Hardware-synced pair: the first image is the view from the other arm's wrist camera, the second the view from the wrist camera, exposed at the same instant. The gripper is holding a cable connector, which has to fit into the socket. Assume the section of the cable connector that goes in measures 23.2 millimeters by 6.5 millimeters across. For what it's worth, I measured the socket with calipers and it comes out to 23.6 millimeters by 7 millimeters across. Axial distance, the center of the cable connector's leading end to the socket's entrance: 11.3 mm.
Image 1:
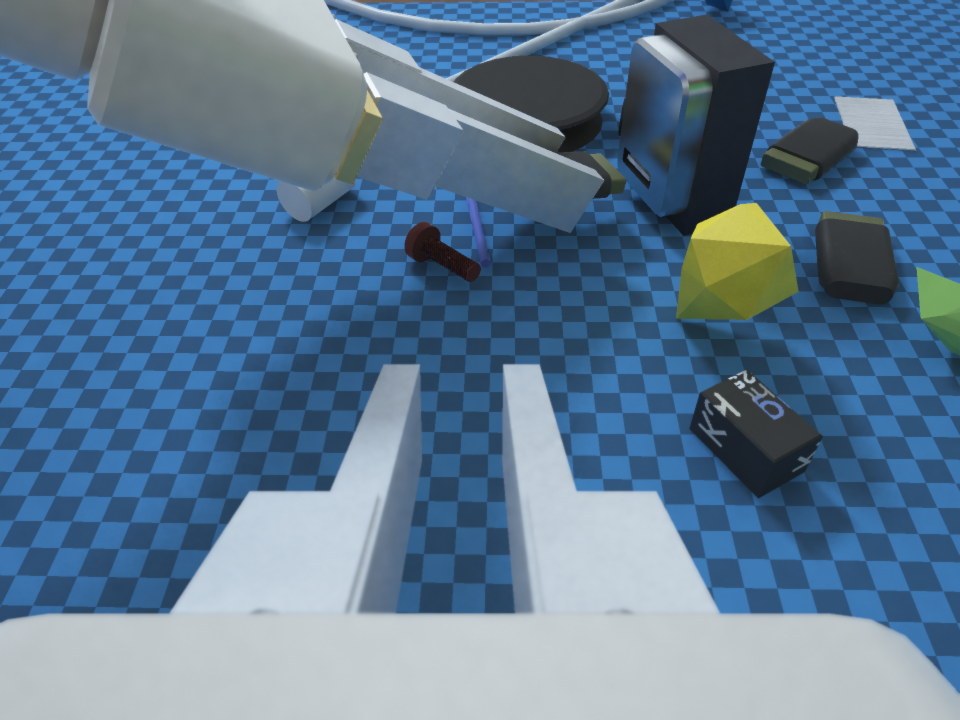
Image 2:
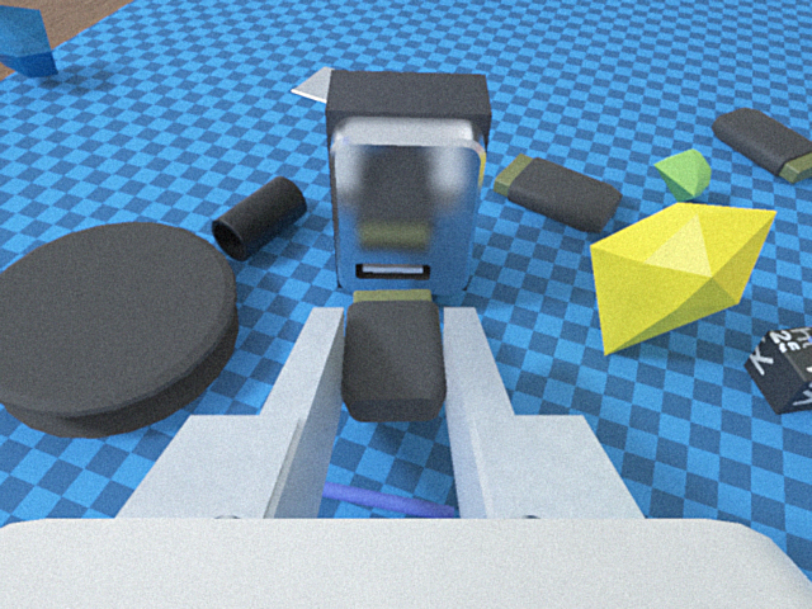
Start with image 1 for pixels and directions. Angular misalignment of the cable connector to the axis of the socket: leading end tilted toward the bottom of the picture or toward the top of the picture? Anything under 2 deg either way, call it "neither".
down
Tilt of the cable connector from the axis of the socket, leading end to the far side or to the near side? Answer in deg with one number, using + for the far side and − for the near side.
6.7
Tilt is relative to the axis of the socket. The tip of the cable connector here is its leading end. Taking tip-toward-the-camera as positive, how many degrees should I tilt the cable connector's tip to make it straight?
6.7 degrees
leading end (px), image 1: (611, 173)
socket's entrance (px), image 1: (636, 167)
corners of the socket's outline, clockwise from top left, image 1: (624, 146), (651, 175), (648, 190), (622, 161)
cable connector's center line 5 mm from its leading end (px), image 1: (600, 173)
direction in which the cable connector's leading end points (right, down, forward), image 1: [0.93, -0.14, 0.34]
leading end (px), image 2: (392, 298)
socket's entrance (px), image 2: (392, 271)
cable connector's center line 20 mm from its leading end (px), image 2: (393, 342)
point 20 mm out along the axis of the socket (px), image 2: (392, 320)
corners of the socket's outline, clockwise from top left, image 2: (354, 263), (431, 264), (429, 280), (355, 278)
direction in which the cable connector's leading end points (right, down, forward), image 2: [-0.03, -0.62, 0.79]
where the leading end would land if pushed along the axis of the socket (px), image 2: (392, 271)
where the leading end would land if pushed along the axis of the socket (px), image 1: (636, 167)
